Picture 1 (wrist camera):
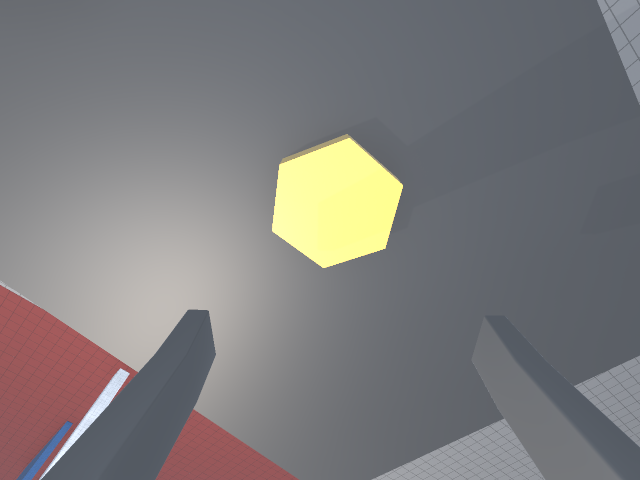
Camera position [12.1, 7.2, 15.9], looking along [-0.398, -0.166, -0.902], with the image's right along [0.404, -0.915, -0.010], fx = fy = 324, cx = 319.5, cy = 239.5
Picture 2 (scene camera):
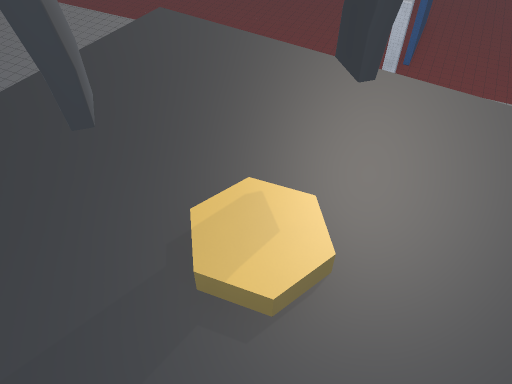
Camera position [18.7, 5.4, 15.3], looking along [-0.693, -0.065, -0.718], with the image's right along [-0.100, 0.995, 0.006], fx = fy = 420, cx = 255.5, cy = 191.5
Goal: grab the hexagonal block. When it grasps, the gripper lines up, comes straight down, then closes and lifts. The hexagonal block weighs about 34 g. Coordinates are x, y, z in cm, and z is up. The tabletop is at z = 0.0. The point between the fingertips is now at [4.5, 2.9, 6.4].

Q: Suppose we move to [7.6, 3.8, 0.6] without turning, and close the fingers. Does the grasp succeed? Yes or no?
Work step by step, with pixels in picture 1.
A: Open fingertips: [246, 204] and [448, 208]
Their height above the table: 0.6 cm
Way in: clear.
The fingers overlap it by 0.7 cm from their tips.
Width at the pads: 5.9 cm
Once gripped, the pads press on it about 5° from head-on.
Weight: about 34 g
Center of mass: [334, 204], 0.1 cm horizontally from the middle of where it's gripped
The pads can hold that.
Answer: Yes

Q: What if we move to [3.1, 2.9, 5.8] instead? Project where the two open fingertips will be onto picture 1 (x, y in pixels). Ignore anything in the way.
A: [207, 348] and [451, 353]

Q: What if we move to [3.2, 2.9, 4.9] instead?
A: [214, 331] and [444, 336]
